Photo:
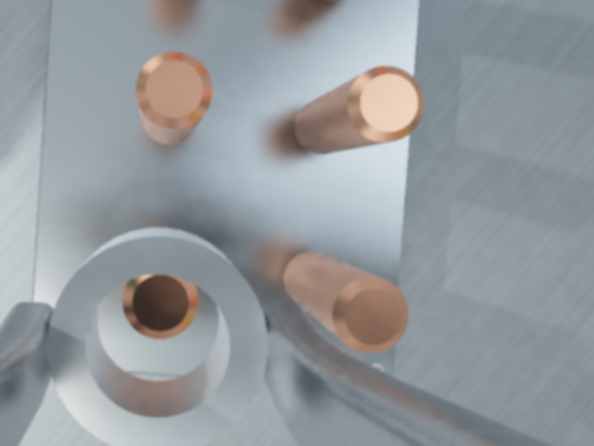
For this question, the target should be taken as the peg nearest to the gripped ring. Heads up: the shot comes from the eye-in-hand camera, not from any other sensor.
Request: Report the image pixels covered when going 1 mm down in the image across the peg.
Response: 5.1
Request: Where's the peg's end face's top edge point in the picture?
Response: (160, 274)
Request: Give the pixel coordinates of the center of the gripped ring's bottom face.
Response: (158, 320)
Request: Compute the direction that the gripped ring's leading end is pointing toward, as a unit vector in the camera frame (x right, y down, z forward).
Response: [0.00, -0.03, 1.00]
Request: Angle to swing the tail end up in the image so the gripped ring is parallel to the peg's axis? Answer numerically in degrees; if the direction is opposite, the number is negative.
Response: 0
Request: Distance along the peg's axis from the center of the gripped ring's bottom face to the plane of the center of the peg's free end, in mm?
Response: Can't tell exactly when looking along the axis: probably 0 to 14 mm. A side view would settle it.
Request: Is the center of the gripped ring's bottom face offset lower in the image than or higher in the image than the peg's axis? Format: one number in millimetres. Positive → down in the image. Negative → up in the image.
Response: +2
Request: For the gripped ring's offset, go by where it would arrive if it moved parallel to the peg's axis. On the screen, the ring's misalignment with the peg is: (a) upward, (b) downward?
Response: (b) downward
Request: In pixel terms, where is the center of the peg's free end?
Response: (160, 303)
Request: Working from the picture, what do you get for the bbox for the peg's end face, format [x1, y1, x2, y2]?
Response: [132, 274, 188, 331]
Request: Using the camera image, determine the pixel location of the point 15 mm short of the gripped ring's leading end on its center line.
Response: (157, 337)
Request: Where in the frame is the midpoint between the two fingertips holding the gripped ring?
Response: (157, 335)
